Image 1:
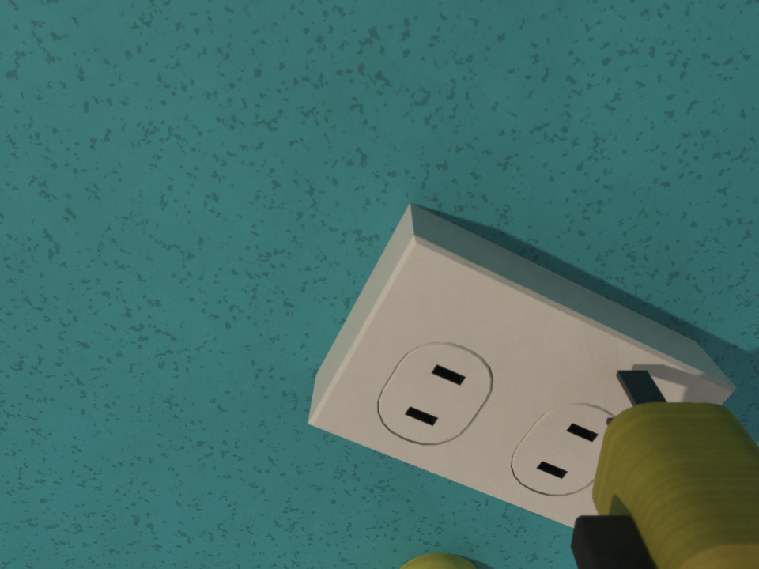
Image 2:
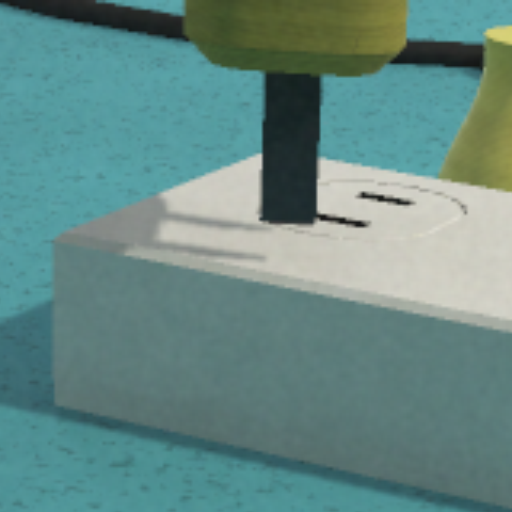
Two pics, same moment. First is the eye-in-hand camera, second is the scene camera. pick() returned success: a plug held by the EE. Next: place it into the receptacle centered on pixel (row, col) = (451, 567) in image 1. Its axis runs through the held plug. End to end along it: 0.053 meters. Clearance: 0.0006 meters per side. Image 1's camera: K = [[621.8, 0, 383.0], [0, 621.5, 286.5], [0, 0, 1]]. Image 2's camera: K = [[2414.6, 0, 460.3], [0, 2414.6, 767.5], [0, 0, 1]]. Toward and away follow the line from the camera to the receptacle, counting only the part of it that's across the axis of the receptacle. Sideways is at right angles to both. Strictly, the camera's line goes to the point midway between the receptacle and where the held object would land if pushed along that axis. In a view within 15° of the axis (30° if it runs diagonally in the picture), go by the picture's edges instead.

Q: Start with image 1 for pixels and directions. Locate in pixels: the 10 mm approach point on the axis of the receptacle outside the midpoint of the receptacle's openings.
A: (578, 481)
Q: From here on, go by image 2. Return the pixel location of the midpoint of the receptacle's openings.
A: (363, 209)
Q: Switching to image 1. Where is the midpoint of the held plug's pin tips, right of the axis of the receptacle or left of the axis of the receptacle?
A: Right
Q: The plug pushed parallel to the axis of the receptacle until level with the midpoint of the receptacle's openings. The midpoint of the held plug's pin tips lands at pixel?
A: (618, 384)
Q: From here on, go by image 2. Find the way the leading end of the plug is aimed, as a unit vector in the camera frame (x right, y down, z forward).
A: [-0.07, 0.90, 0.44]
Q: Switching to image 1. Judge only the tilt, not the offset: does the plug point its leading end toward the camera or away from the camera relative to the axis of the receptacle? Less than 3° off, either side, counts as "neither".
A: neither
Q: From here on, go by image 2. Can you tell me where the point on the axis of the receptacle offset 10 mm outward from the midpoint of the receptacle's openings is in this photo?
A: (366, 128)
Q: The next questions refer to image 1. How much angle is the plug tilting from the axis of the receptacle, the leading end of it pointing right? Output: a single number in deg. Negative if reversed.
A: 1
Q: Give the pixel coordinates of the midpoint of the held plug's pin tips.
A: (625, 396)
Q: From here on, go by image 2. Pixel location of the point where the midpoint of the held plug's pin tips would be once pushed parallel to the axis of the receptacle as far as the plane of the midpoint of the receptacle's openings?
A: (287, 248)
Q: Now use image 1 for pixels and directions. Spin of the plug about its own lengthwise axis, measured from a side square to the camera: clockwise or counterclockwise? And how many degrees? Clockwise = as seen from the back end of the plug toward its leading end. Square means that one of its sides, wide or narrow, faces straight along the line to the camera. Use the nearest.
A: Clockwise, 32°
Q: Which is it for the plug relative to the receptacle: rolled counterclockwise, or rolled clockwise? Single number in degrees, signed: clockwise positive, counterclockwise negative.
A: -27
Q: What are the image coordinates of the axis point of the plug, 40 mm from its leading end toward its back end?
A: (710, 550)
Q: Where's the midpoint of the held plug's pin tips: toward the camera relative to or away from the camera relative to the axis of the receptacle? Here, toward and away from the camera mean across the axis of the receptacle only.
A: Toward
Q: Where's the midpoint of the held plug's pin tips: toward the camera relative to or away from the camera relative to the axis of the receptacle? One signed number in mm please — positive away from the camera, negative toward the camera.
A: -12.9
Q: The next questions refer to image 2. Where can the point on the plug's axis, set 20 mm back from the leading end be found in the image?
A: (295, 32)
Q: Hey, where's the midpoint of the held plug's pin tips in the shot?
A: (288, 210)
